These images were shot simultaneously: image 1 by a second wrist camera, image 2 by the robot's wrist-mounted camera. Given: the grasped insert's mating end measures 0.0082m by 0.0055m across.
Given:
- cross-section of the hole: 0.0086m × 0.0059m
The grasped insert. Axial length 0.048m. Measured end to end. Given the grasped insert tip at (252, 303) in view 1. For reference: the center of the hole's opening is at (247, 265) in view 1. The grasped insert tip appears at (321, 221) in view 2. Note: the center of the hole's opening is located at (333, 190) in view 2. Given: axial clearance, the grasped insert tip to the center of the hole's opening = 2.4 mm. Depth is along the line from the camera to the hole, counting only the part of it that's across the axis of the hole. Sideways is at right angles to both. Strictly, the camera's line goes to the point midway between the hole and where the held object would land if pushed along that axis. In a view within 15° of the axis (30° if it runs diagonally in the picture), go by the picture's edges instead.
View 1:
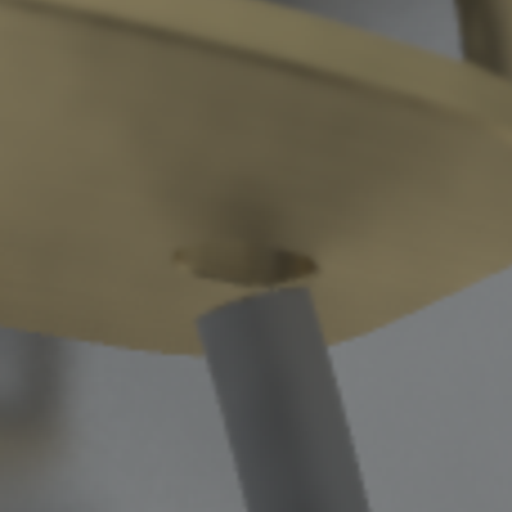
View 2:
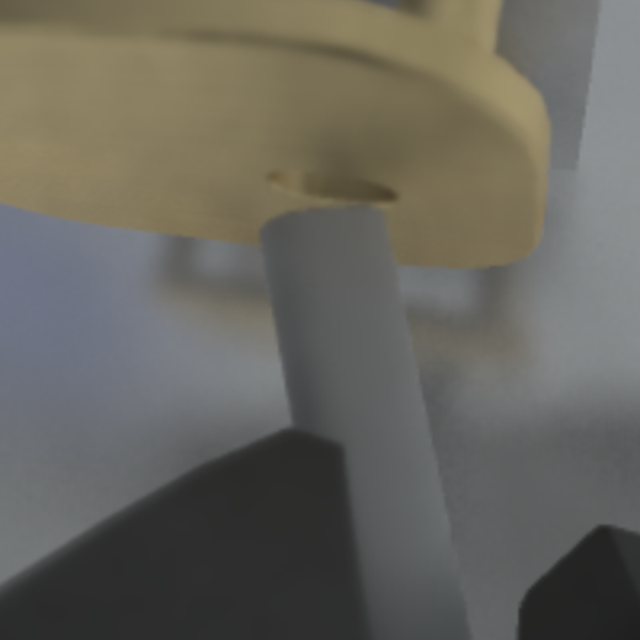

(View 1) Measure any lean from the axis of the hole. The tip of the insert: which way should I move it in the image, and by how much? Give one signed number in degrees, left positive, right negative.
-18°

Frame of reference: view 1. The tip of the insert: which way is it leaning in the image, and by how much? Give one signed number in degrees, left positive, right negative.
18°

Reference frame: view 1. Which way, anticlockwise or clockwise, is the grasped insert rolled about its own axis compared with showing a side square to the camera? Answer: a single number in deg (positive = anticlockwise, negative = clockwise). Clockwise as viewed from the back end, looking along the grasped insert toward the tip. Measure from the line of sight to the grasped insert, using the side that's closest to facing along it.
29

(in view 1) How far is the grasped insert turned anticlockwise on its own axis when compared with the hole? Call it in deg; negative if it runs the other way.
-27
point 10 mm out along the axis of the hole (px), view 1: (244, 445)
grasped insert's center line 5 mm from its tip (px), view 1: (279, 392)
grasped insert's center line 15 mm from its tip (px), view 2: (366, 456)
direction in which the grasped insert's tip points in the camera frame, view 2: [-0.20, -0.96, 0.20]
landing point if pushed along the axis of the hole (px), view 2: (328, 185)
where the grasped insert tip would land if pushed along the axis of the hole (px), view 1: (252, 260)
